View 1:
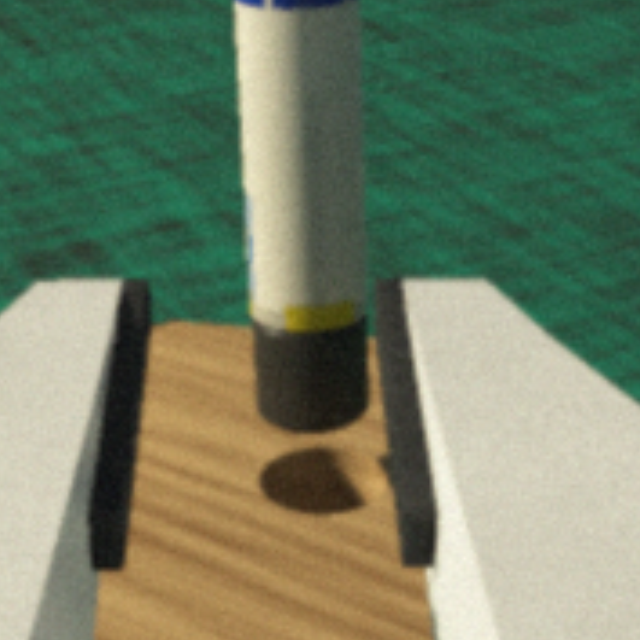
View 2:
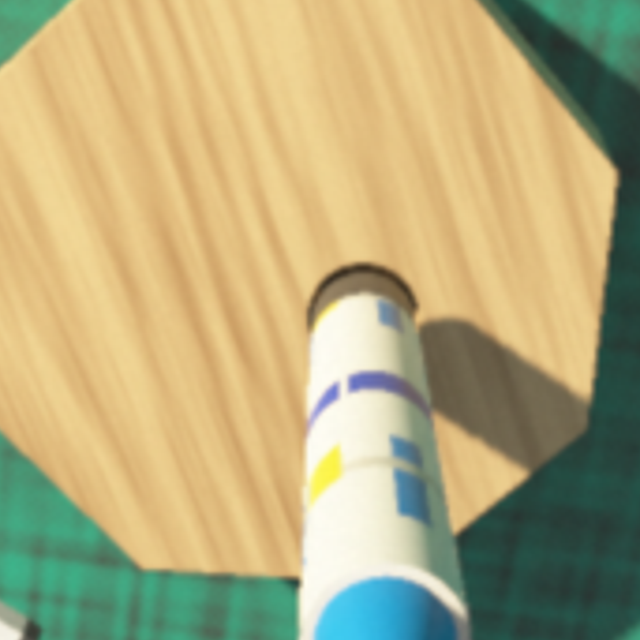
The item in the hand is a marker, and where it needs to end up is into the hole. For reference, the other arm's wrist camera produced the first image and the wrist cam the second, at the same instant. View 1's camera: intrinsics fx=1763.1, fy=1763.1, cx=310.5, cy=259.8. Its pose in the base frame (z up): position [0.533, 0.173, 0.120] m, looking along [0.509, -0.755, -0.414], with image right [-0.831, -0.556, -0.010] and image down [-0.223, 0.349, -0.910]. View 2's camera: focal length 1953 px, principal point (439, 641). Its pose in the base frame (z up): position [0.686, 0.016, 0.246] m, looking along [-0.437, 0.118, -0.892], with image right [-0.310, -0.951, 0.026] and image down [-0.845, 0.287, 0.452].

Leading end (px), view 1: (313, 413)
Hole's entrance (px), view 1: (322, 479)
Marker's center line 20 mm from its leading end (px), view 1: (306, 231)
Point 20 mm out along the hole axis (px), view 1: (321, 308)
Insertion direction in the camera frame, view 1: [0.01, 0.91, 0.41]
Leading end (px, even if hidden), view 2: (363, 322)
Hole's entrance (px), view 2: (363, 317)
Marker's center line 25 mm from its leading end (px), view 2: (367, 379)
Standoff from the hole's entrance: 7.2 mm
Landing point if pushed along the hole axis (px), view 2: (364, 304)
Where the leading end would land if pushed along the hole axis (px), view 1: (314, 473)

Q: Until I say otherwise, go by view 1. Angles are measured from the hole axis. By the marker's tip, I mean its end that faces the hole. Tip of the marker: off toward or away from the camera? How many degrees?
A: Toward, 4°

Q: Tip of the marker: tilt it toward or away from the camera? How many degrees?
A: Away, 4°

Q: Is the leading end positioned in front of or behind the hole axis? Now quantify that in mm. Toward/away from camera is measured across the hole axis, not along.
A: 1.4 mm behind

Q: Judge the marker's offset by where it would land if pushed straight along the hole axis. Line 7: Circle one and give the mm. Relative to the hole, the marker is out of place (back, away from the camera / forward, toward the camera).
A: Back, away from the camera, 1.4 mm

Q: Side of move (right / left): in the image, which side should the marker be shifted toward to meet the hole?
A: Right

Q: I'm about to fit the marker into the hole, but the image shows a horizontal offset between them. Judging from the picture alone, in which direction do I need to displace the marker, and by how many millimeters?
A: Right, 0.9 mm.

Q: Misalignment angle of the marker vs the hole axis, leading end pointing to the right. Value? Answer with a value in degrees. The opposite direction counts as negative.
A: 1
